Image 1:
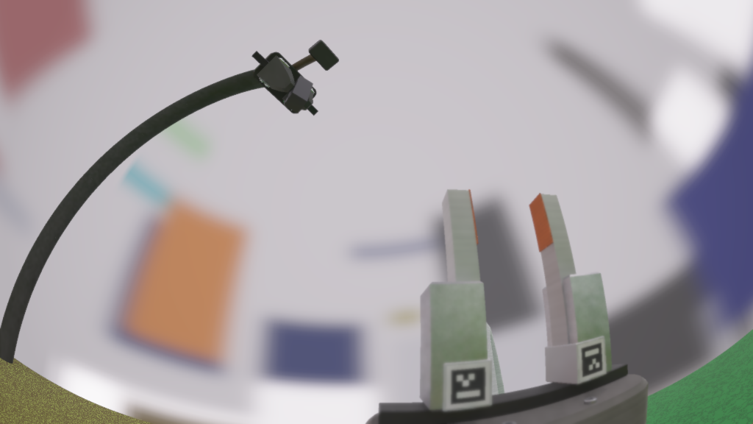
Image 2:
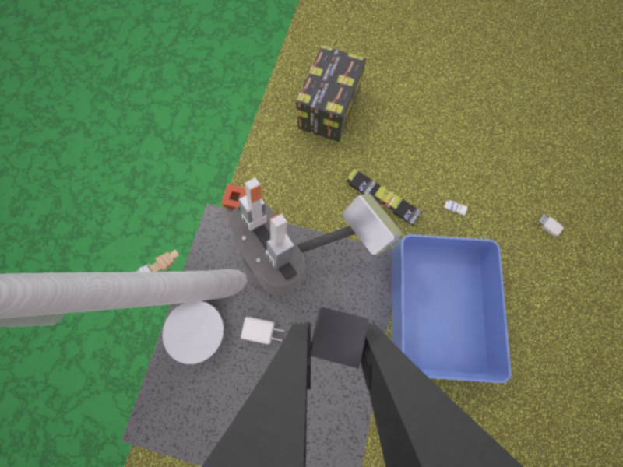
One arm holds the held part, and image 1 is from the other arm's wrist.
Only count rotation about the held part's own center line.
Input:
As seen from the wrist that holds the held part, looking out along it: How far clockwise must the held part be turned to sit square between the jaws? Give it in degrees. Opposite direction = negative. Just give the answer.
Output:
-13.8

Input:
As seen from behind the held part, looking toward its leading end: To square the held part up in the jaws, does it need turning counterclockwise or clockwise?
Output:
Counterclockwise

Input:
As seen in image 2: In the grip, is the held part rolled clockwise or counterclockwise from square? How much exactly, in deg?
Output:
13.8° clockwise

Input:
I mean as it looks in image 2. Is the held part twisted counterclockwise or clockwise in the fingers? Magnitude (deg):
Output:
13.8° clockwise
